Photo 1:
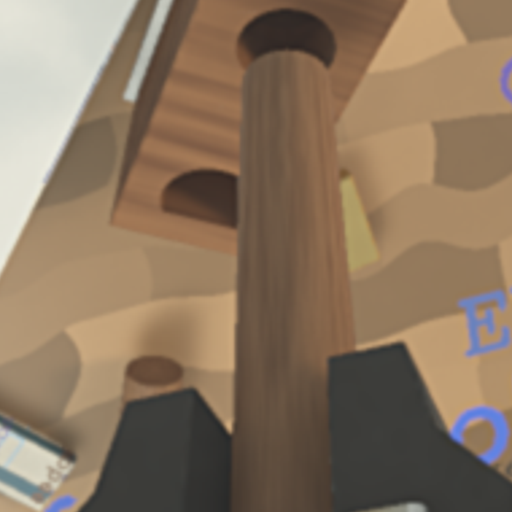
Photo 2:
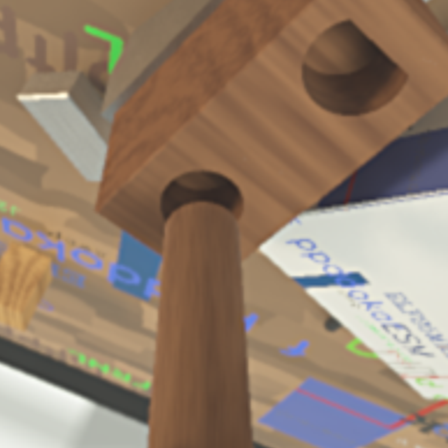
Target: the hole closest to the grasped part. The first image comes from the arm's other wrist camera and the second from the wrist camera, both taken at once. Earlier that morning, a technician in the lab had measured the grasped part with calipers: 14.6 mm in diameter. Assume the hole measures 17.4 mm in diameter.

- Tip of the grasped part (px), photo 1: (286, 84)
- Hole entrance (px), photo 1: (286, 49)
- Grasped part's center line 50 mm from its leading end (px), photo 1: (296, 373)
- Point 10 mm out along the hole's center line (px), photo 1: (286, 87)
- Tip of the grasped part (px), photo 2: (202, 233)
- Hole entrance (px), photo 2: (201, 205)
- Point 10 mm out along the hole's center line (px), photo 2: (201, 236)
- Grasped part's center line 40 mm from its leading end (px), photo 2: (200, 396)
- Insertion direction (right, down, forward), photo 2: [0.00, -0.54, 0.84]
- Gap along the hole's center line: 9.2 mm
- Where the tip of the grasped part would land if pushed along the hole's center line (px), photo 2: (202, 204)
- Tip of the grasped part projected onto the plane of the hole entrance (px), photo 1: (286, 49)
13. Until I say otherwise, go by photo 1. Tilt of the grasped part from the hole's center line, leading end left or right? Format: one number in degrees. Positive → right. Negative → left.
-1
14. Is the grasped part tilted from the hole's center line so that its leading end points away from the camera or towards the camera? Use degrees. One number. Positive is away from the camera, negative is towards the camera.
-2
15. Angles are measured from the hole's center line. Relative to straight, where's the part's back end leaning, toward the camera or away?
It's leaning away from the camera.
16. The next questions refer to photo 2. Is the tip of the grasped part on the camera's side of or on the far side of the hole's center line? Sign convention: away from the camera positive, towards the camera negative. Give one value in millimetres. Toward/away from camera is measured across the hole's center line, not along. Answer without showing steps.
-0.1
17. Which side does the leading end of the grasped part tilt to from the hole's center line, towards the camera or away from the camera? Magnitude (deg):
Away, 2°
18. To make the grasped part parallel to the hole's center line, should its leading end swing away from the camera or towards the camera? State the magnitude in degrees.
Towards, 2°
